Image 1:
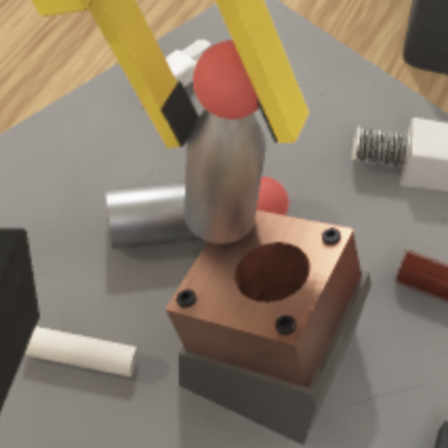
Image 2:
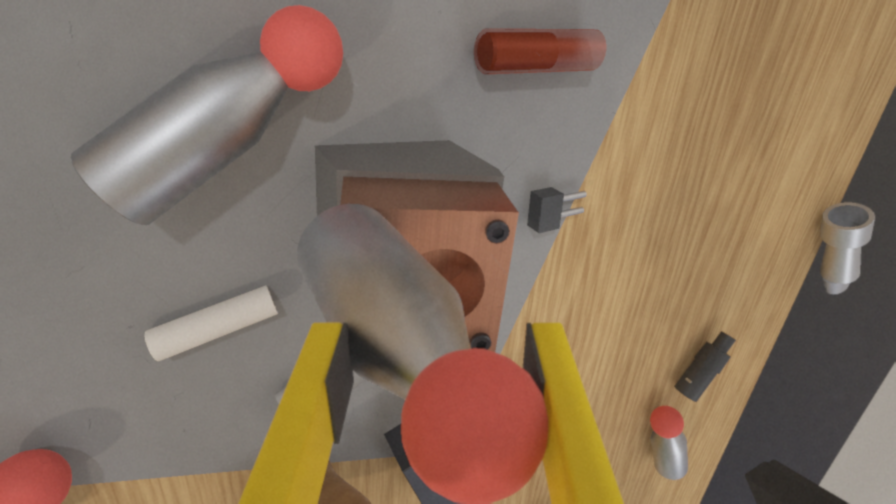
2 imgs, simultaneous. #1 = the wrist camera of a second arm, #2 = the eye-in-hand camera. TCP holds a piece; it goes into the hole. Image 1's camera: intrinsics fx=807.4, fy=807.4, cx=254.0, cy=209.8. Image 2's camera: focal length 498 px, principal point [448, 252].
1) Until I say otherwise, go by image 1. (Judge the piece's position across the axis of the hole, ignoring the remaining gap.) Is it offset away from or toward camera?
Away
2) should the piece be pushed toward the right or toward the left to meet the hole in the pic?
toward the right
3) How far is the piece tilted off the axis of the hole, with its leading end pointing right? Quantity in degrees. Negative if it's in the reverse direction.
-15
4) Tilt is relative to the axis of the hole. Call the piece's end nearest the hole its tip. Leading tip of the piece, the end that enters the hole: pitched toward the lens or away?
Away
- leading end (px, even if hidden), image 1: [219, 215]
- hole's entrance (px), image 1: [272, 271]
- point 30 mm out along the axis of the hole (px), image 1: [252, 209]
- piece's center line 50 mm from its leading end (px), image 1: [228, 115]
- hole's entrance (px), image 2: [441, 288]
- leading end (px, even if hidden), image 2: [346, 249]
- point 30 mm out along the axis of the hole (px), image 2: [459, 355]
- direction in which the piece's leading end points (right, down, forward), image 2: [-0.46, -0.42, 0.78]
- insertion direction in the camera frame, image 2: [-0.15, -0.46, 0.88]
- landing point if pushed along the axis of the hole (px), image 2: [347, 240]
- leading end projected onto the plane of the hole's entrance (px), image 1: [223, 224]
